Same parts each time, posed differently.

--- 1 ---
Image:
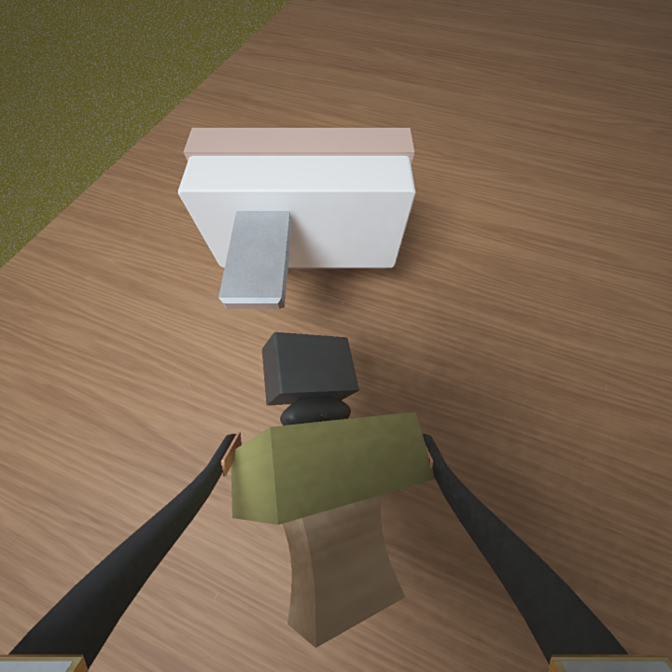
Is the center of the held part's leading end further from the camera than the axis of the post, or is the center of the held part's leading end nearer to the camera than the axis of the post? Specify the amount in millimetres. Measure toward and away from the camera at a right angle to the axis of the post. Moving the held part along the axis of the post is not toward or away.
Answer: further, 5.9 mm

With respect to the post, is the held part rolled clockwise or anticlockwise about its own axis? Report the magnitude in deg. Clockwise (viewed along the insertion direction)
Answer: clockwise, 30 degrees

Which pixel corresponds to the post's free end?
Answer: (252, 306)

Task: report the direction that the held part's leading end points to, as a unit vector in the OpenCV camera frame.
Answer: [-0.18, -0.89, 0.41]

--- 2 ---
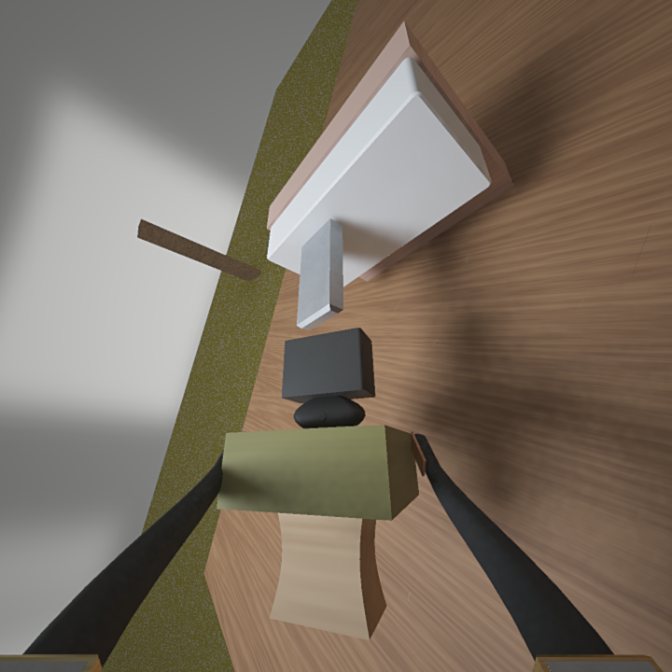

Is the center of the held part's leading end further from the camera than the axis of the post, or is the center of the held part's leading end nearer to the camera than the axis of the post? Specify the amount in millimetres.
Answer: nearer, 2.8 mm

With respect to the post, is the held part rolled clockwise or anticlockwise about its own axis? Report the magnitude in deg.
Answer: clockwise, 28 degrees

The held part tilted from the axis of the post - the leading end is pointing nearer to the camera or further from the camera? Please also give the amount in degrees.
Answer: nearer, 3 degrees

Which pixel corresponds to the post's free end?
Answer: (318, 321)

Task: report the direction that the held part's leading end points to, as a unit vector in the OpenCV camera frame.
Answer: [-0.02, -0.92, 0.38]

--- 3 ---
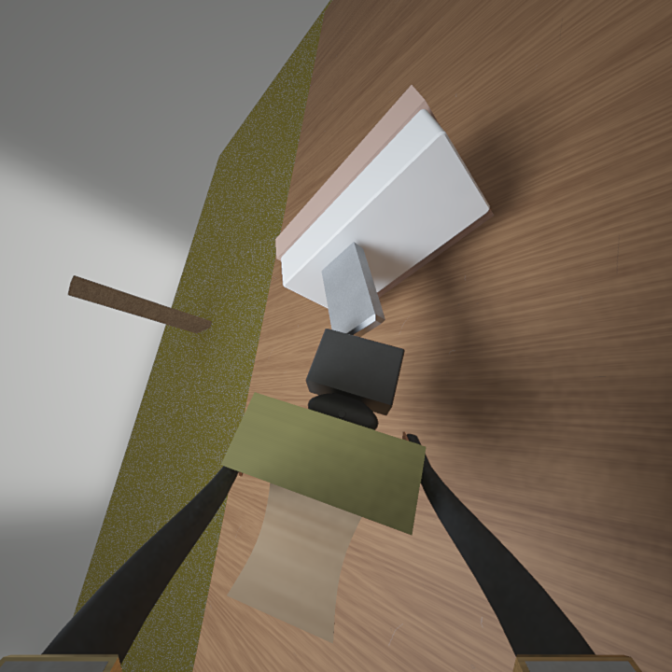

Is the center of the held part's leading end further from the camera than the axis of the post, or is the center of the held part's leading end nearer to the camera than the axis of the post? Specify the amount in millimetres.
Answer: nearer, 2.4 mm

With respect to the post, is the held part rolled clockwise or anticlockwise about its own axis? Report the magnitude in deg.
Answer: clockwise, 45 degrees

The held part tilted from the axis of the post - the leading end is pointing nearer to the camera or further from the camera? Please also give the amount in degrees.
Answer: 0 degrees

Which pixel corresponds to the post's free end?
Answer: (359, 334)

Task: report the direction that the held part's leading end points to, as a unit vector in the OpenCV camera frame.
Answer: [0.30, -0.84, 0.45]

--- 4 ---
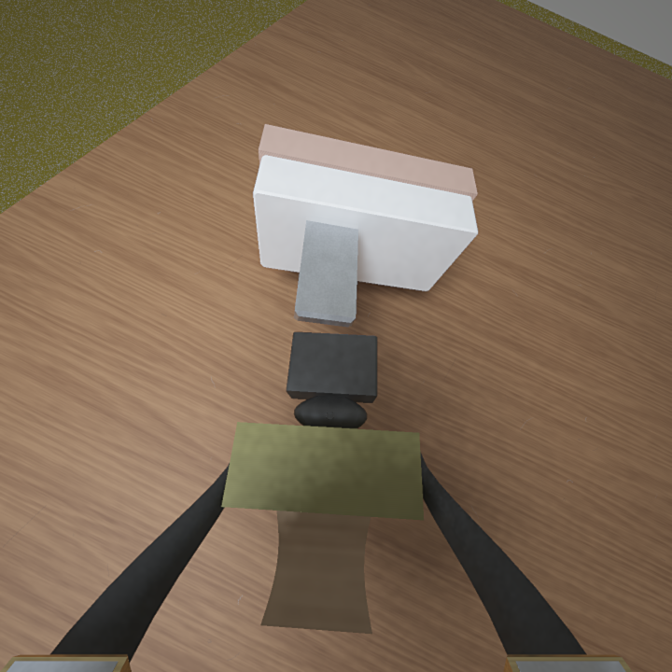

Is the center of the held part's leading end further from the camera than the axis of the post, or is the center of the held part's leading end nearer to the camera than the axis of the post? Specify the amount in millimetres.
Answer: further, 4.8 mm

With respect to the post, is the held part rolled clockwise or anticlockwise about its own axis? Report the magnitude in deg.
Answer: anticlockwise, 10 degrees

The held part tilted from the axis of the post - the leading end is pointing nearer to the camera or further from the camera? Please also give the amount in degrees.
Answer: nearer, 1 degree

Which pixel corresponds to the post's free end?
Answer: (324, 321)

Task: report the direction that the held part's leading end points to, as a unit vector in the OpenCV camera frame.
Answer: [0.06, -0.92, 0.39]

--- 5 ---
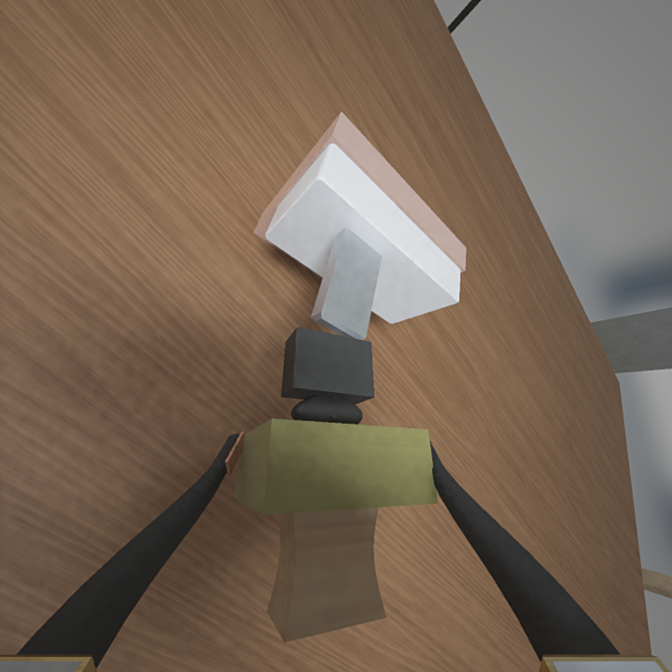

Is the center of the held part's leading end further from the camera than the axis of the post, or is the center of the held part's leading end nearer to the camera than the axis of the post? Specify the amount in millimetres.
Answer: further, 1.6 mm

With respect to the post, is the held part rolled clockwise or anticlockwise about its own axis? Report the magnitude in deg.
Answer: anticlockwise, 13 degrees

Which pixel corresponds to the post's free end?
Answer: (338, 331)

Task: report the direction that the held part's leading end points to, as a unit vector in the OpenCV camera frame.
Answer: [0.00, -0.91, 0.42]

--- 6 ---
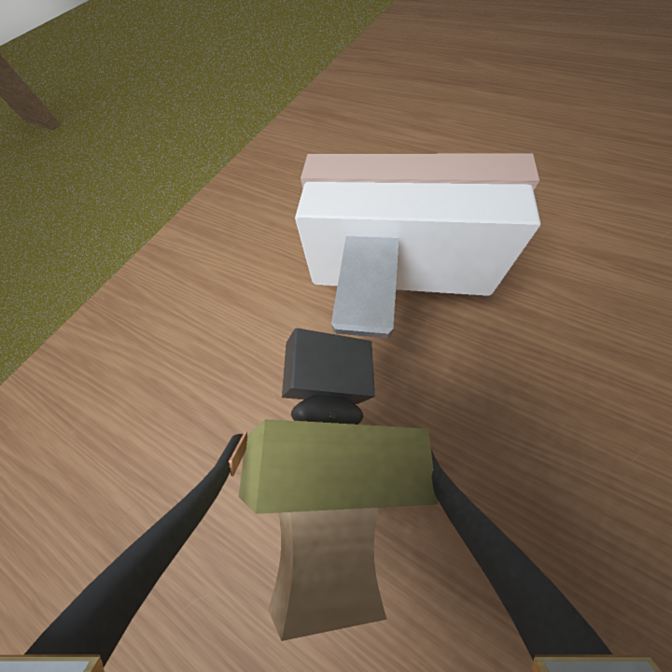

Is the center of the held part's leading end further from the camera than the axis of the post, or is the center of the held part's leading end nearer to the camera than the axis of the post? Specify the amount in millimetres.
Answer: further, 5.4 mm

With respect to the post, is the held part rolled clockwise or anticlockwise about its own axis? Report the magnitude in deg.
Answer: clockwise, 27 degrees

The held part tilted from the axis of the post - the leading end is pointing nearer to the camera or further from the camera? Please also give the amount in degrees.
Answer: 0 degrees

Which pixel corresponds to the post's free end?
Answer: (361, 333)

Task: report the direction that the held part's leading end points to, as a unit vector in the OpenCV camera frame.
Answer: [0.00, -0.91, 0.42]

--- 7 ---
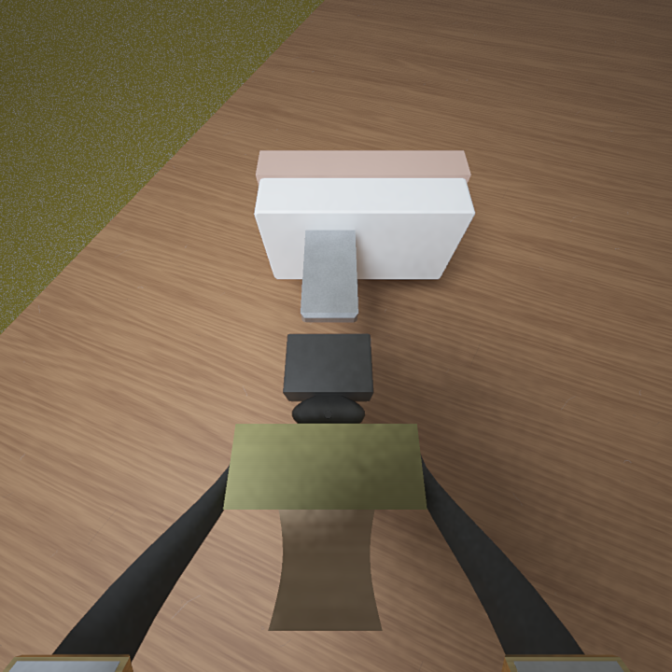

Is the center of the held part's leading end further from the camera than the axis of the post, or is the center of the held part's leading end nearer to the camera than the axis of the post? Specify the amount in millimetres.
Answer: 0.0 mm

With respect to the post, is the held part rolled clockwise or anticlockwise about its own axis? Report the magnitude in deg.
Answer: 0 degrees

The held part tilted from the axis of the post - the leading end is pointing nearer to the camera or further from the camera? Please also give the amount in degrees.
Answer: 0 degrees

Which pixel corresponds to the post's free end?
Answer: (329, 320)

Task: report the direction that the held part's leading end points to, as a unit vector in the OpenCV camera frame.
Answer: [0.00, -0.91, 0.42]
